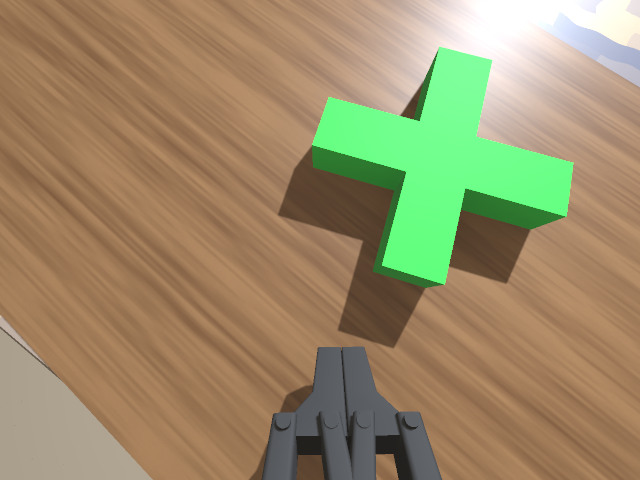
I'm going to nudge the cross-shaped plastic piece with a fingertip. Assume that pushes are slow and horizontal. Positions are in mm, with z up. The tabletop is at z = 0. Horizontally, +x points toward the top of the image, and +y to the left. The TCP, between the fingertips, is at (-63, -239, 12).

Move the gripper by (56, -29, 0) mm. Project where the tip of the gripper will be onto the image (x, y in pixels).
(401, 227)

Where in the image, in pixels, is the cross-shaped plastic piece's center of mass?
(432, 165)

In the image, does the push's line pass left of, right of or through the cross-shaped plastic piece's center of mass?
Through it

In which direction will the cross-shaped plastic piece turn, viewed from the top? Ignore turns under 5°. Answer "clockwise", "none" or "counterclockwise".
none

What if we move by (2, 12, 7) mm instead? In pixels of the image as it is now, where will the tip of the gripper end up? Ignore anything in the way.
(310, 355)
